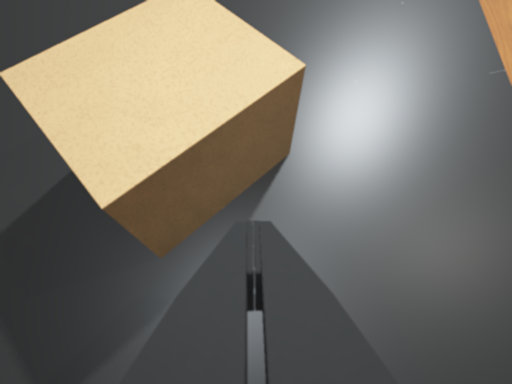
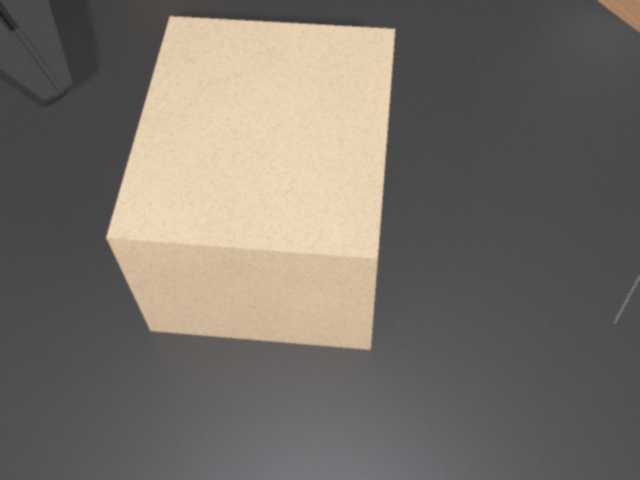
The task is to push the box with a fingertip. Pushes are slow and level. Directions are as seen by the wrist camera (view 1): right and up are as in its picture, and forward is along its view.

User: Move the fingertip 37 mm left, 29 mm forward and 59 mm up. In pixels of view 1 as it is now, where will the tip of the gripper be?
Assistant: (175, 102)

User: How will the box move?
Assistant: It slides along with almost no turn.
